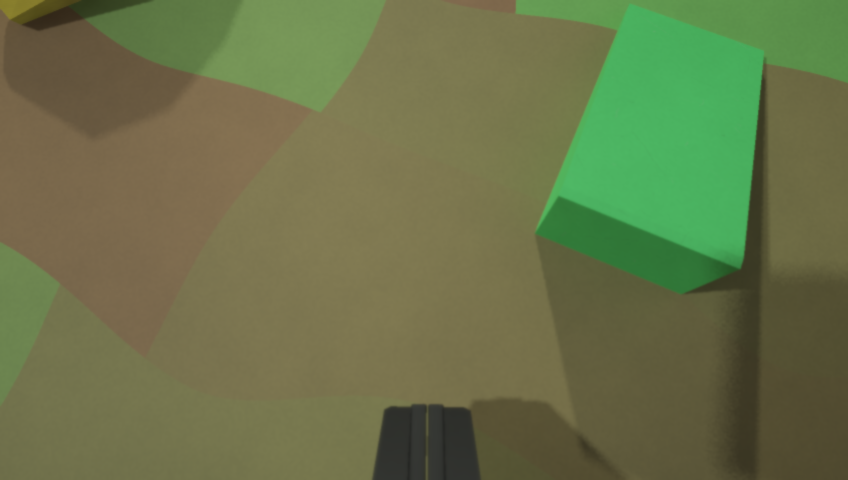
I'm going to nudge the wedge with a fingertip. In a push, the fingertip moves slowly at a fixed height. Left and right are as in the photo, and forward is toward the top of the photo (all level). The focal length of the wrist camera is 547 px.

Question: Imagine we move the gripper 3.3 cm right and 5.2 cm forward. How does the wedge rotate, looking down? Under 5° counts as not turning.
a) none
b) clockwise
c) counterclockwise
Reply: b
